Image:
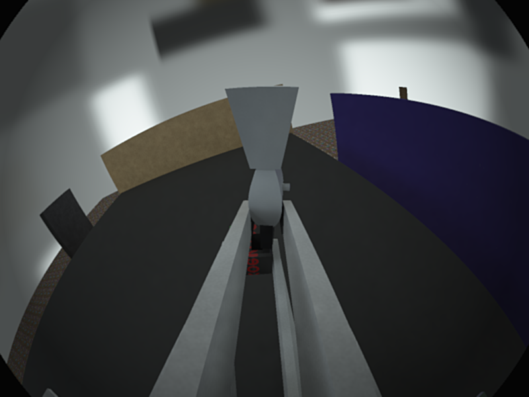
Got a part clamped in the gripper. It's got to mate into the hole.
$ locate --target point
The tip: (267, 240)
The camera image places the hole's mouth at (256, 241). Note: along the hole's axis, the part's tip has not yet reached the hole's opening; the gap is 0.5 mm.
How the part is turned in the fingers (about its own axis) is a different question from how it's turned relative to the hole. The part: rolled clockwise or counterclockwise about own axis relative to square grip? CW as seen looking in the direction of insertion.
Clockwise
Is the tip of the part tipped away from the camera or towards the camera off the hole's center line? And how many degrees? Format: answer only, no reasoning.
0.0°
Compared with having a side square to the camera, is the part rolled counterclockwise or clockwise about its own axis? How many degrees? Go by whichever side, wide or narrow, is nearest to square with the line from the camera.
5.9° clockwise
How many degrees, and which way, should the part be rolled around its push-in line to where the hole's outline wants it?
10.6° counterclockwise.
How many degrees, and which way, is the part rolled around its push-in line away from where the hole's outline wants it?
10.6° clockwise.
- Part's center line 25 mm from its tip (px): (267, 211)
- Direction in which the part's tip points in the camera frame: [0.03, 0.83, 0.56]
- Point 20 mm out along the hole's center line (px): (255, 219)
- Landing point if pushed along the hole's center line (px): (267, 241)
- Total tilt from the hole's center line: 0.0°
